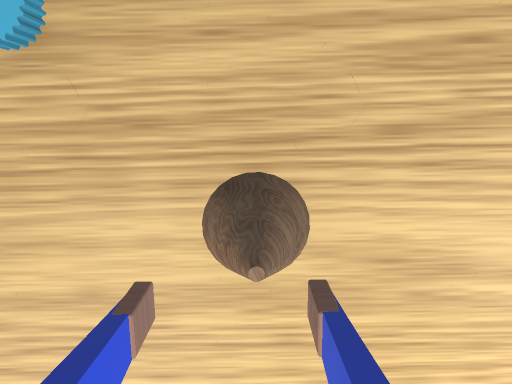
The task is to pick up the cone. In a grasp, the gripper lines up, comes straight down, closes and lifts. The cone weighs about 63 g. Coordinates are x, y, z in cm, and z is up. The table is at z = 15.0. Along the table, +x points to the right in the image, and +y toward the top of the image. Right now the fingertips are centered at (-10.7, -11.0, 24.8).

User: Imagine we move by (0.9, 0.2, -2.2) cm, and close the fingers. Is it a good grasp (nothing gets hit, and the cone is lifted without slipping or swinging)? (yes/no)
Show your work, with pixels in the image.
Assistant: Open fingertips: (186, 273) and (320, 272)
Their height above the table: 7.5 cm
Way in: clear.
The fingers overlap it by 0.3 cm from their tips.
Width at the pads: 0.8 cm
Once gripped, the pads press on it about 20° from head-on.
Weight: about 63 g
Center of mass: (256, 235), 0.0 cm horizontally from the middle of where it's gripped
The pads can hold that.
Answer: yes
